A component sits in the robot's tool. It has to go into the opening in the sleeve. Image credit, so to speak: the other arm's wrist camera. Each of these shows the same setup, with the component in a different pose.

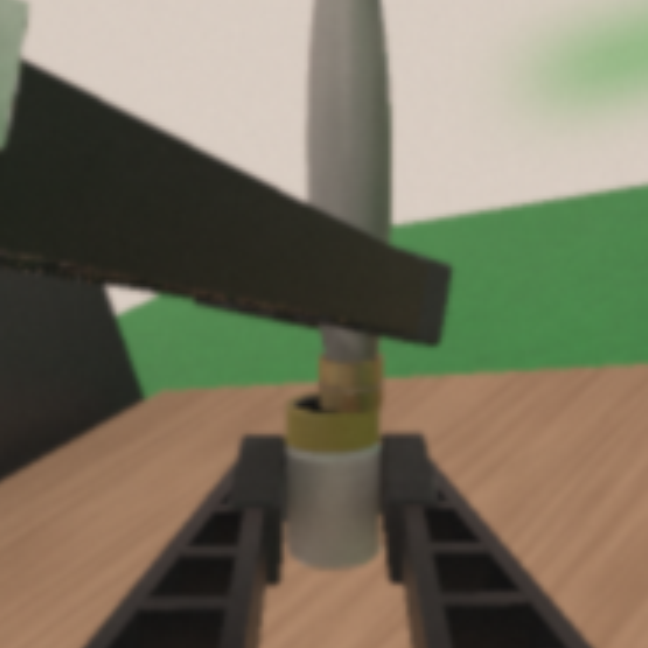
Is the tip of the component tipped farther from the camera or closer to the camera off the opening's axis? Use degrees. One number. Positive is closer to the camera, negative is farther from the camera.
0

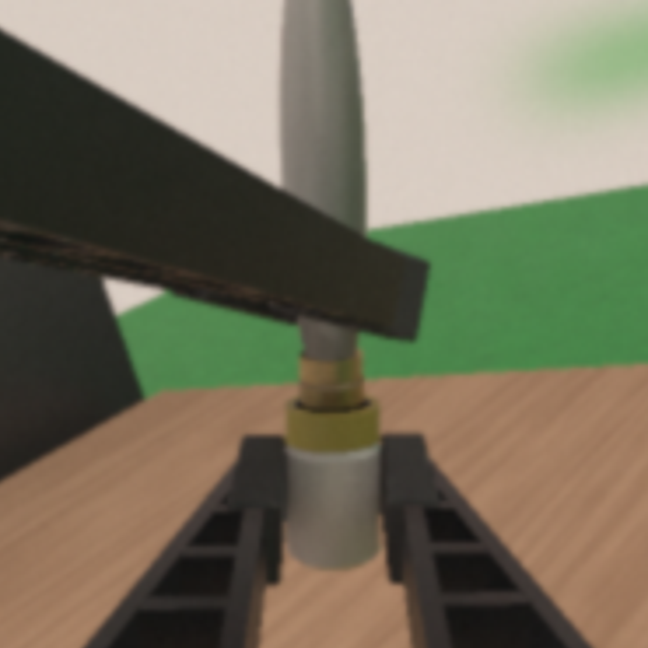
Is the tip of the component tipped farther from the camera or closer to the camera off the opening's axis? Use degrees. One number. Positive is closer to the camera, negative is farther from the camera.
-2
